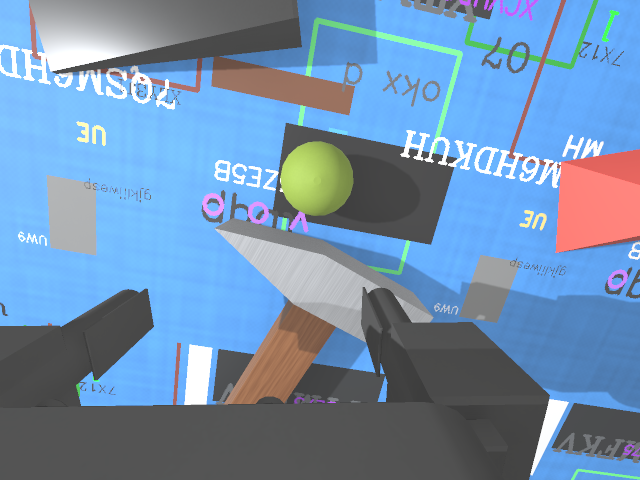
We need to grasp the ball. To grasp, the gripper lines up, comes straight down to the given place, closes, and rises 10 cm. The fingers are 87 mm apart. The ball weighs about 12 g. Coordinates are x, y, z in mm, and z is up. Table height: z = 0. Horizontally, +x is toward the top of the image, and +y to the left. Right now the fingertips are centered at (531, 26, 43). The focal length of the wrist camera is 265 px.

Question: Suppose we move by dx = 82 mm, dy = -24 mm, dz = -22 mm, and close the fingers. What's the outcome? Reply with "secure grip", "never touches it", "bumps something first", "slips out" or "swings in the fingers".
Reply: never touches it

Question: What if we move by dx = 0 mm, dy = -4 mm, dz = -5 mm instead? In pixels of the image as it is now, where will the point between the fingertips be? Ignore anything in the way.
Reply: (269, 301)

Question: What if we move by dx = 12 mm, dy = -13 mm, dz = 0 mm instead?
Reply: (287, 278)

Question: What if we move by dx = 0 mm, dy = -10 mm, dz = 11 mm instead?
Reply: (277, 320)

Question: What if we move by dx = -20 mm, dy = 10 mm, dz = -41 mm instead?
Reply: (255, 304)

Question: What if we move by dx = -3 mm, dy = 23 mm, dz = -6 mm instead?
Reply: (207, 305)

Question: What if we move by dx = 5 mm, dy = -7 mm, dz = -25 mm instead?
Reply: (280, 272)
